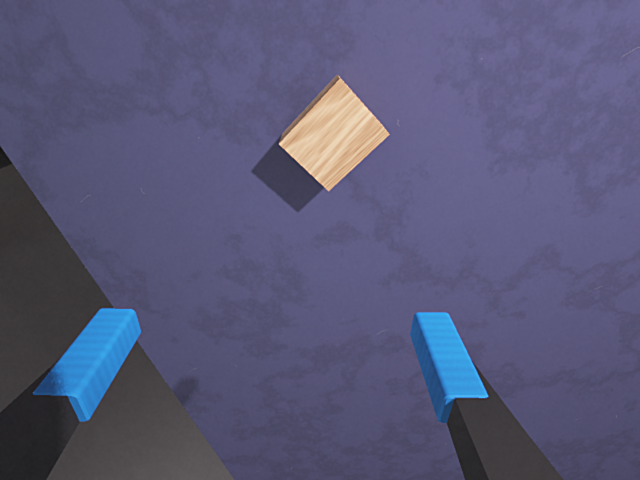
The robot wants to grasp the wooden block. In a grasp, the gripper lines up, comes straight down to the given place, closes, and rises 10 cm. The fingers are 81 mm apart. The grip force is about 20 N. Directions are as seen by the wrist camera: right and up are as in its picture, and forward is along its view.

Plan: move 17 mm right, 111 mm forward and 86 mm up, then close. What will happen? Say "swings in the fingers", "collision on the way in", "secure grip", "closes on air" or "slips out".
secure grip

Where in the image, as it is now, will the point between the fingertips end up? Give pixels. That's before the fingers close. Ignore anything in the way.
(325, 139)

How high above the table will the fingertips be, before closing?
18 mm

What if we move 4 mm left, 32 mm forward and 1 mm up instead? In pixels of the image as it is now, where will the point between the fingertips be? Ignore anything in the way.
(276, 300)

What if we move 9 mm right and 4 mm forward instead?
(306, 319)

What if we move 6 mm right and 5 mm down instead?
(296, 339)

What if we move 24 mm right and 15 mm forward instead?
(352, 312)
